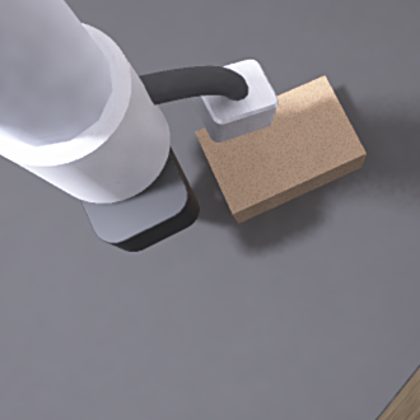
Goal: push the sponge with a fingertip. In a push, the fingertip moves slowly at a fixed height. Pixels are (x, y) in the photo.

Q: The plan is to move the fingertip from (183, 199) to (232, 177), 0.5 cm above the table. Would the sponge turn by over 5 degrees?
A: No.
